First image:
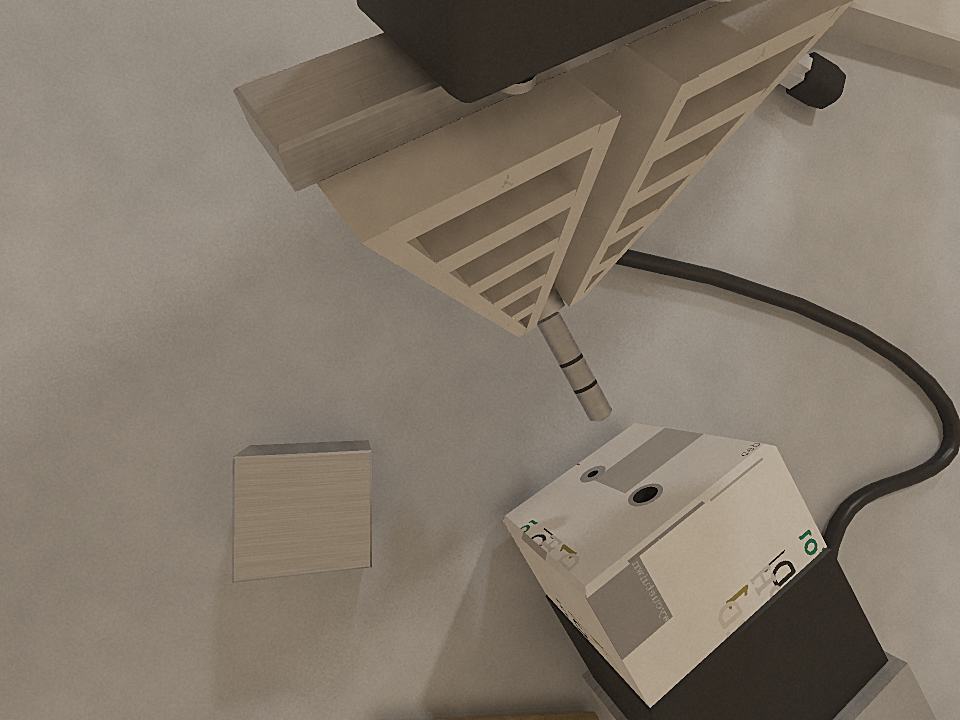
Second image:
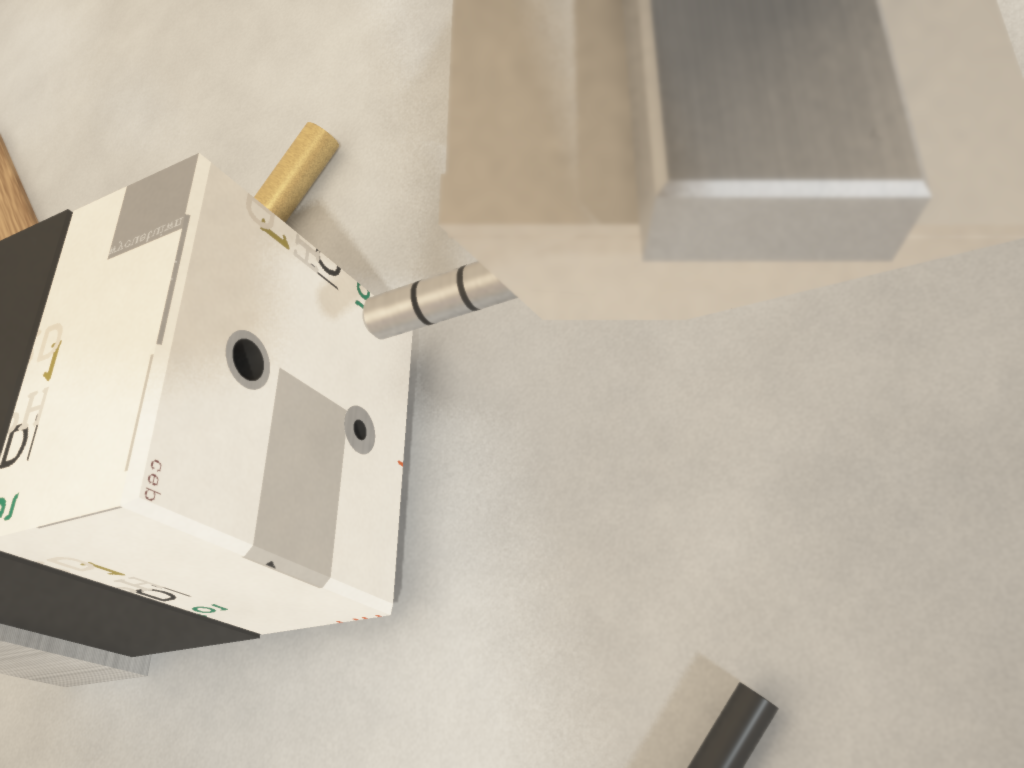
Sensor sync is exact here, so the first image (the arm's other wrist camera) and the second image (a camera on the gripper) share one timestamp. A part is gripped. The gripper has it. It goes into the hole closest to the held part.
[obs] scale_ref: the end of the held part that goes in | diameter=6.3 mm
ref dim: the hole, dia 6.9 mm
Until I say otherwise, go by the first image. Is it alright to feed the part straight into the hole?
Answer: Yes. It's lined up and straight, so slide it straight in.
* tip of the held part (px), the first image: [602, 417]
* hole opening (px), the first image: [645, 494]
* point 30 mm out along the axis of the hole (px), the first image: [591, 396]
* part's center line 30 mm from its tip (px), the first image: [546, 315]
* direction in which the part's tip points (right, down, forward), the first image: [0.49, 0.86, 0.10]
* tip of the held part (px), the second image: [371, 319]
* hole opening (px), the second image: [248, 359]
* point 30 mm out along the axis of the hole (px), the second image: [407, 308]
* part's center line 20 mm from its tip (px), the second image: [490, 281]
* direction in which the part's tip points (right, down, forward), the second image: [-0.87, 0.23, 0.44]
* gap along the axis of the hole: 23.8 mm
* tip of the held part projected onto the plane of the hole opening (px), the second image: [248, 359]
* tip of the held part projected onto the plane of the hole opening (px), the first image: [645, 494]
